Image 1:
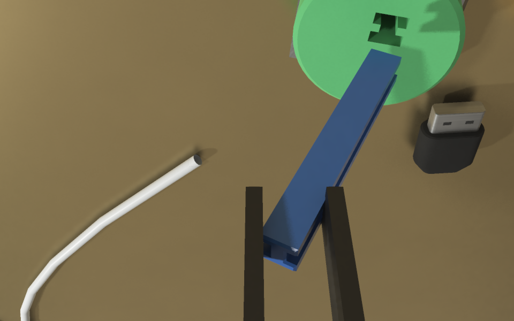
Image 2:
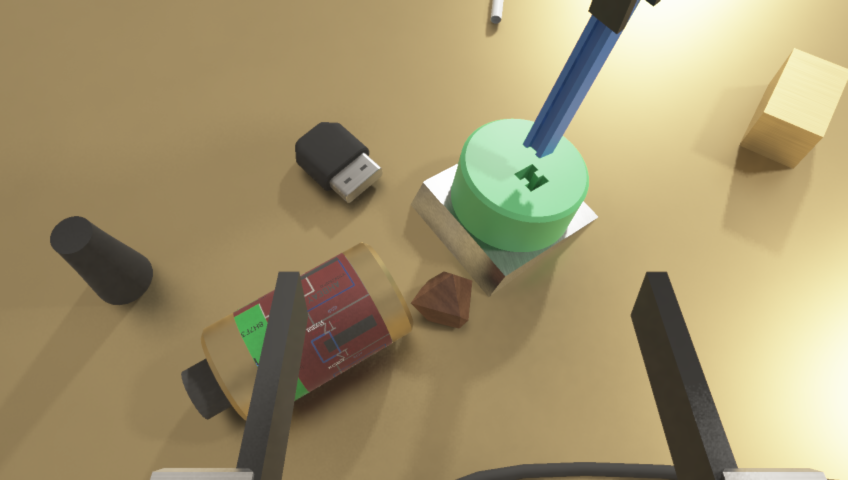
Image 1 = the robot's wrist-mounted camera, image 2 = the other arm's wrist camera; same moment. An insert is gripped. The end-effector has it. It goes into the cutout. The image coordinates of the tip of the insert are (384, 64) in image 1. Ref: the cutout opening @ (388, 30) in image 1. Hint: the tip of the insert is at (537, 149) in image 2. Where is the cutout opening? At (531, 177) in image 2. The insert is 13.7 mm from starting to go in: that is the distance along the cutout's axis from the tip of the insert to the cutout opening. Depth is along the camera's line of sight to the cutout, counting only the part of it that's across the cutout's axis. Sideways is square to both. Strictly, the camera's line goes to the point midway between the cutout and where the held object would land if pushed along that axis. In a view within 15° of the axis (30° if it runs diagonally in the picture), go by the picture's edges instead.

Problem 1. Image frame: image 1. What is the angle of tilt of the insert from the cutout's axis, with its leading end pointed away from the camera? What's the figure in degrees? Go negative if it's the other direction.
0
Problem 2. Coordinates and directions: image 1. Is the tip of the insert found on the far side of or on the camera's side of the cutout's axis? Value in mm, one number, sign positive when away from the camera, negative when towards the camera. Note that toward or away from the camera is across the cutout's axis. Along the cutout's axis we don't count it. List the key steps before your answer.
Image 1: leading end at (384, 64), cutout at (388, 30)
Image 2: leading end at (537, 149), cutout at (531, 177)
Let g be the gap along the axis, d the offset away from image 1's camera, and s the offset to the right in image 1
s ≈ -0.9 mm
In image 1 it looks 9.7 mm out along the axis: 0.53 g + 0.85 d = 9.7
In image 2 it looks -2.6 mm across the axis (right is positive): -0.97 d - 0.25 s = -2.6
Solving: g = 13.6 mm, d = 2.9 mm
Answer: 2.9
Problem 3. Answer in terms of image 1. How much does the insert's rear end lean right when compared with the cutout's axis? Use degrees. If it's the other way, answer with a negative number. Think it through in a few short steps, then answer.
Leading end at (384, 64)
50 mm back along its center line: (317, 182)
If it were straight, that would be at (381, 192)
The difference has a component of 64.8 px left
At about 4.3 px/mm, that's 64.8 / 4.3 = 15.1 mm
Its rear end leans asin(15.1 / 50) = 18° that way, so its leading end points right
Answer: -18
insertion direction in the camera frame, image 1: [0.18, -0.72, 0.67]
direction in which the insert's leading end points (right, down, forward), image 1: [0.46, -0.68, 0.57]
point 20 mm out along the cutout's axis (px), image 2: (546, 144)
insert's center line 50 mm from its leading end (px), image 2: (602, 31)
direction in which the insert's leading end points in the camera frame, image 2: [-0.32, 0.69, 0.65]
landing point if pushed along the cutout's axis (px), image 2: (527, 172)
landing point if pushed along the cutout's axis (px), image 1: (384, 38)
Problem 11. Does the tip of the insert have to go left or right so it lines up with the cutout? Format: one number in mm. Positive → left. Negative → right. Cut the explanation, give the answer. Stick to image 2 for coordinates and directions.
-2.6
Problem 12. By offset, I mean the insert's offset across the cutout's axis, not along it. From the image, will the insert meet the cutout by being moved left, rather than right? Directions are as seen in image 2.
No
